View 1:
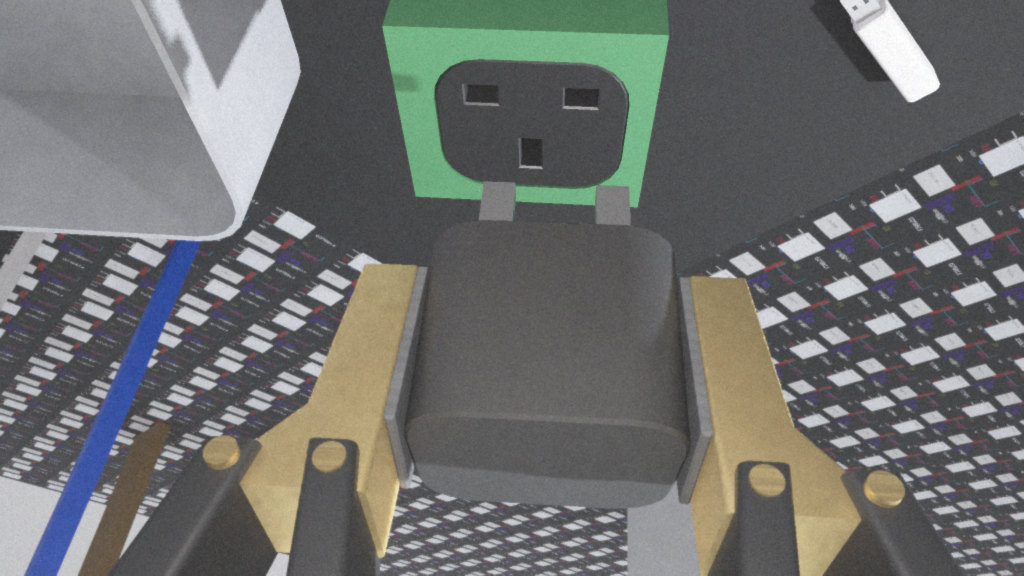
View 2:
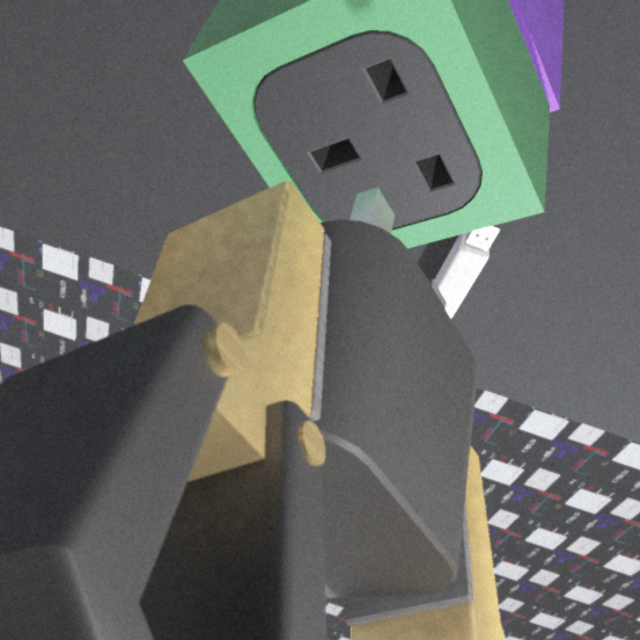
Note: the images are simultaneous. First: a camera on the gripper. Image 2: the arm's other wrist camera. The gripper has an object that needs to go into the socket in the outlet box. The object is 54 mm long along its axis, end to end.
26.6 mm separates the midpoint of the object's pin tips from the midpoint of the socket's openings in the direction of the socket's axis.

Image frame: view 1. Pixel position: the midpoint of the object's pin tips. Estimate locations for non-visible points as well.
(554, 220)

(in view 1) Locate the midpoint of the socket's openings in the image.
(530, 129)

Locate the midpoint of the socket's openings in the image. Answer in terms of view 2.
(367, 144)

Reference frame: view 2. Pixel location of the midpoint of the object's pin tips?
(356, 261)

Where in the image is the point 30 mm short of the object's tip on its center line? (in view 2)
(324, 393)

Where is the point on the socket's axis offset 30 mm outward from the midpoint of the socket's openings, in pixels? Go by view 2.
(337, 246)

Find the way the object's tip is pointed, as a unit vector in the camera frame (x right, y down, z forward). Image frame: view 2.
[0.21, -0.75, 0.63]

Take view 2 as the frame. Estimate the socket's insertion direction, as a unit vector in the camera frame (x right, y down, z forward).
[0.23, -0.74, 0.64]

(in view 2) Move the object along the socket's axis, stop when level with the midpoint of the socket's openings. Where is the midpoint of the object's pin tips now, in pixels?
(380, 171)

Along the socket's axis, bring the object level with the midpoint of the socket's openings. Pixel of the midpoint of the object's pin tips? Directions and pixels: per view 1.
(560, 132)

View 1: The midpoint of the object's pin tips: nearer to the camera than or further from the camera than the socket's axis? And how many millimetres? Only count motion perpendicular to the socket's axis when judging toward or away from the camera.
0.0 mm

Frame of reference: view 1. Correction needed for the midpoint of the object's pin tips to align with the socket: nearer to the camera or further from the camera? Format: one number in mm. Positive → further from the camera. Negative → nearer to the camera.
0.0

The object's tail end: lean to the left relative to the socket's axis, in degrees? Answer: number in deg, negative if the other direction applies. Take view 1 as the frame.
-1

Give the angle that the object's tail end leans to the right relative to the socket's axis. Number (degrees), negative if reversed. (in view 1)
1

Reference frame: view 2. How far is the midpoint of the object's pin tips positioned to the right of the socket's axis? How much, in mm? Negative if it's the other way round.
4.0
